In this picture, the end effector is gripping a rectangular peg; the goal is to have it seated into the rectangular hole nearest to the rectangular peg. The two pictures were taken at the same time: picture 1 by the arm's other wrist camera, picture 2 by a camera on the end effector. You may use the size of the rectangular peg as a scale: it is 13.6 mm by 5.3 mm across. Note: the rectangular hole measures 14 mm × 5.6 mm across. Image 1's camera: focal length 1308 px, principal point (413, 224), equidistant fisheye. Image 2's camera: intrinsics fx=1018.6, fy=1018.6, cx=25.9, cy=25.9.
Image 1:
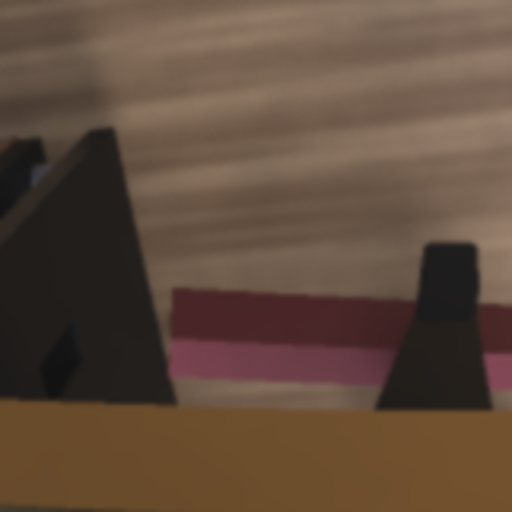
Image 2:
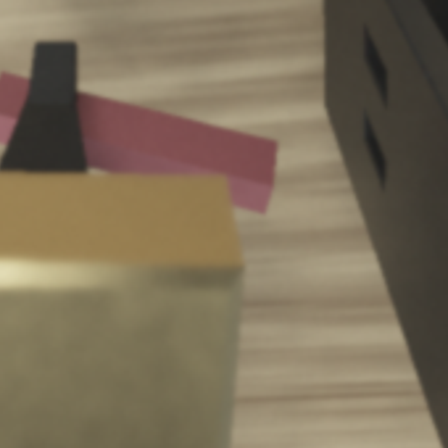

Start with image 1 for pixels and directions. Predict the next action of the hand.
Tilt the rectangular peg's rear end 8° up in the image and 18° towards the camera, pivoting on its leading end. Turn it 4° clockwise, as seen from its rear end. Move the rectangular peg 3.0 mm down in the image and 1.9 mm away from the camera. Then slide it straight in.
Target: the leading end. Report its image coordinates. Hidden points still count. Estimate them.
(170, 330)
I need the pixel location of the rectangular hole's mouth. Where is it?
(62, 364)
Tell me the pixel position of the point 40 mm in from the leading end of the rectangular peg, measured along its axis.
(483, 345)
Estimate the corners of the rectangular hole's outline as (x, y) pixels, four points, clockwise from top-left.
(73, 321), (83, 359), (52, 408), (40, 369)
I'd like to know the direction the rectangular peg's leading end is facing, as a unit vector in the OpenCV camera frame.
[-0.98, -0.06, -0.19]
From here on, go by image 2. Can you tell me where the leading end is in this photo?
(272, 176)
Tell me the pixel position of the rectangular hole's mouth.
(373, 149)
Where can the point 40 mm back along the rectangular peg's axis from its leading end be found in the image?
(29, 113)
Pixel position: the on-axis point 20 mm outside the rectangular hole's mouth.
(242, 159)
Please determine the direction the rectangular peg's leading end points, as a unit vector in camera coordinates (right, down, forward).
[0.95, 0.23, -0.19]
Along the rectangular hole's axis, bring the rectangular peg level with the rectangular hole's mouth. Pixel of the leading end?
(374, 169)
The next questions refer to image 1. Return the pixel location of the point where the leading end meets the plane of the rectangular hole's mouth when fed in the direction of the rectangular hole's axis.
(55, 341)
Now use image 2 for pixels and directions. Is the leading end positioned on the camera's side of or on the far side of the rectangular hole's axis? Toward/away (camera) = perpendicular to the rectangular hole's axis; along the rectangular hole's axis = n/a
far side
